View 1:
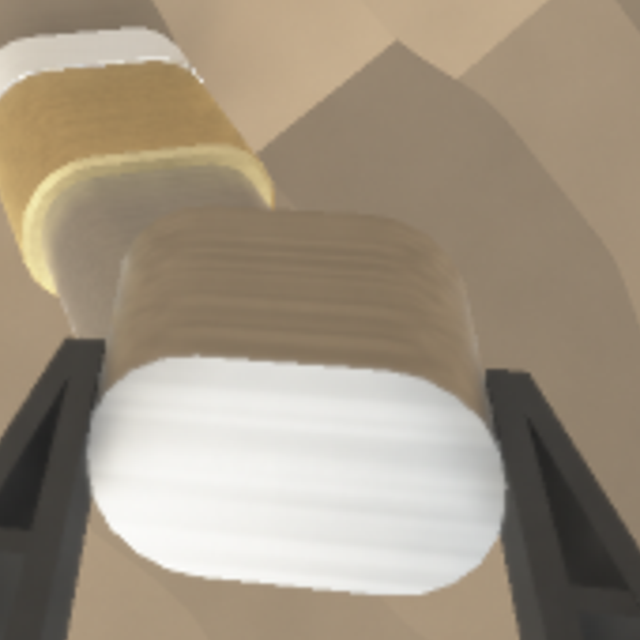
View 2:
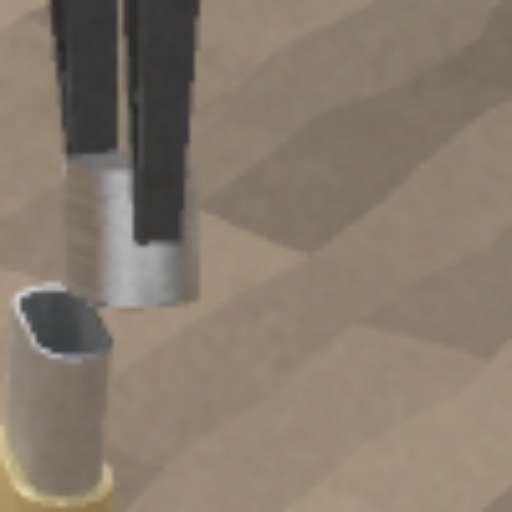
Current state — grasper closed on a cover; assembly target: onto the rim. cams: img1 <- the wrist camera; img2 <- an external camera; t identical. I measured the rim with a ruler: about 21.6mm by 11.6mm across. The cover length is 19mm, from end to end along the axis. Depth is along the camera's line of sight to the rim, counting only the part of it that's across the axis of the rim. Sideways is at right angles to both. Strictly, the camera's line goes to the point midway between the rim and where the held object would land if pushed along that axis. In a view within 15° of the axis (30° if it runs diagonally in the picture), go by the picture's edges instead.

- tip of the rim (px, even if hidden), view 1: (236, 379)
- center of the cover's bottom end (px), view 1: (290, 303)
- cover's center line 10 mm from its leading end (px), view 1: (290, 384)
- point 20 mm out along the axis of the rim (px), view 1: (339, 565)
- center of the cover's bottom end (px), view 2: (132, 295)
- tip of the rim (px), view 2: (62, 321)
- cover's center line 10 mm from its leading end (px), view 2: (130, 226)
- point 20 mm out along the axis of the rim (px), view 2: (70, 201)
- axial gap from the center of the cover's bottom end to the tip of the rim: 4.8 mm
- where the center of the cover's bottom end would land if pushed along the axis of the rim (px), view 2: (129, 323)
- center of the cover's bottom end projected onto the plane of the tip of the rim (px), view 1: (267, 269)
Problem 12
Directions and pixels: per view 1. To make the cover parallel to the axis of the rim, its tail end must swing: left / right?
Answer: right
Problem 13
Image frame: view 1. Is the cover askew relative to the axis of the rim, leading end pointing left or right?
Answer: right
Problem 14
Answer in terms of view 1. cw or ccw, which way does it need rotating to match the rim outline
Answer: cw
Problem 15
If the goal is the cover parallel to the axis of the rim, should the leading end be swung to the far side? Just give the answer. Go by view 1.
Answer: no
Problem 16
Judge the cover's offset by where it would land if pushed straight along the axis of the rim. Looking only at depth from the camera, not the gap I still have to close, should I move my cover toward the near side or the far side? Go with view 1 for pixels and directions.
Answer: Toward the far side.
